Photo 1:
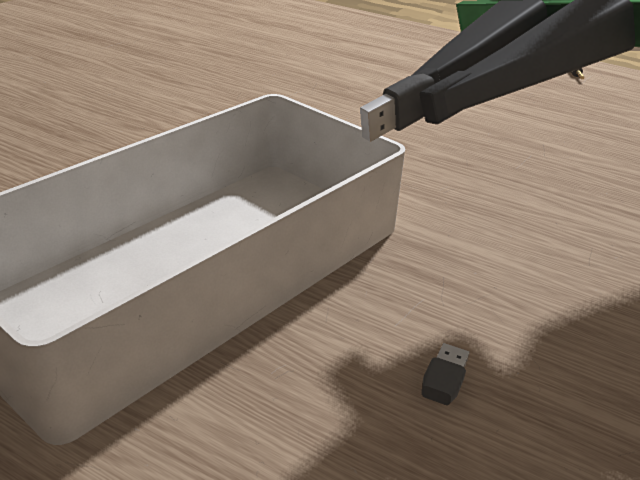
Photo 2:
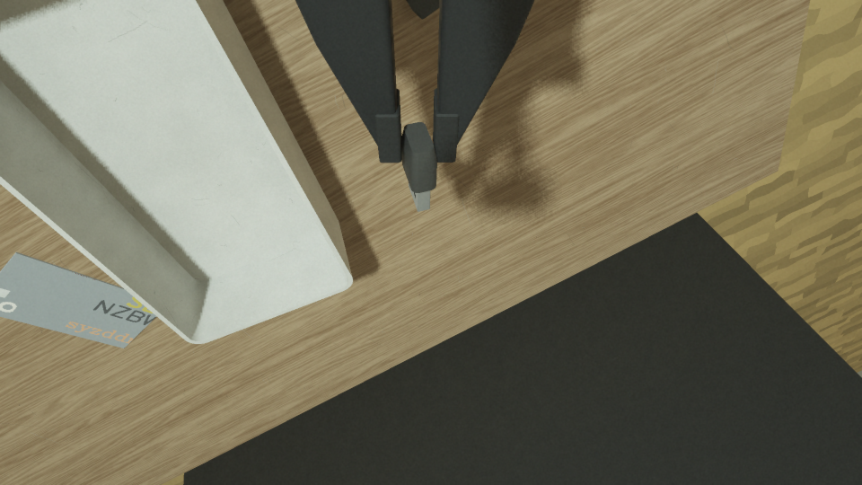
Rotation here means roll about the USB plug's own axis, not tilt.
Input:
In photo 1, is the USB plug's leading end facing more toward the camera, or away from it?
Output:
toward
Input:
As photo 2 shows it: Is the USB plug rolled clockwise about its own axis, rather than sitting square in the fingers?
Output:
no
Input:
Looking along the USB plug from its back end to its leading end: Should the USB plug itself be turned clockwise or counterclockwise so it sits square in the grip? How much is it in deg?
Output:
clockwise, 15 degrees
